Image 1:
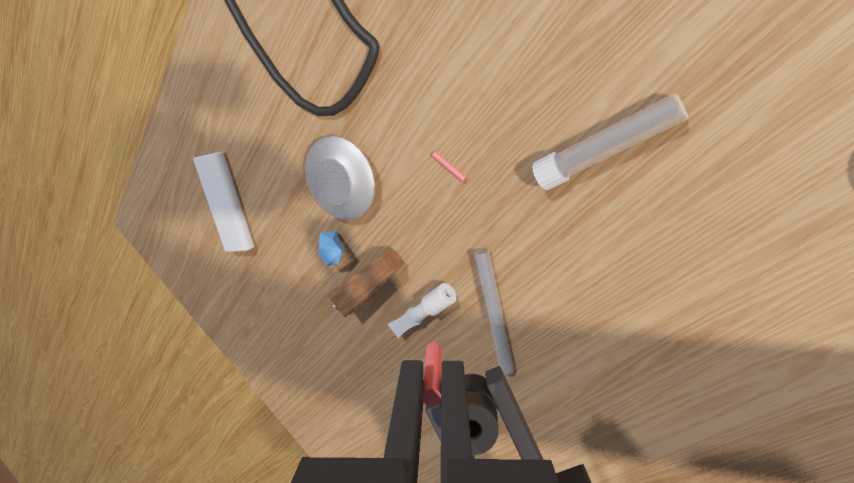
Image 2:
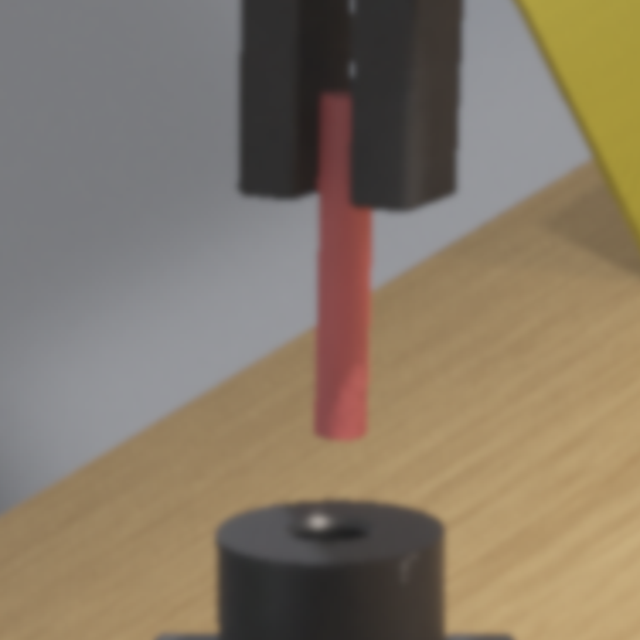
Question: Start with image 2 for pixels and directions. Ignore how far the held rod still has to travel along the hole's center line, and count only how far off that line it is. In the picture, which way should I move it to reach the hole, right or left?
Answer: left

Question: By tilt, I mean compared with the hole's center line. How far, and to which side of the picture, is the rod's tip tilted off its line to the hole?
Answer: 2.1° to the left

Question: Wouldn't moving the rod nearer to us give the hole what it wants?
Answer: Yes

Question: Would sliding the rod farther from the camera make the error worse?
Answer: Yes

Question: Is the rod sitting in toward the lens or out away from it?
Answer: out

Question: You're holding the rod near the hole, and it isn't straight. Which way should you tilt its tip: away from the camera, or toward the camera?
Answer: toward

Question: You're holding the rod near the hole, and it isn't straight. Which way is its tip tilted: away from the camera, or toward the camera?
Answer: away

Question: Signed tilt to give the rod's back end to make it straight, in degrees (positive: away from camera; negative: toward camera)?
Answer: +4.6°
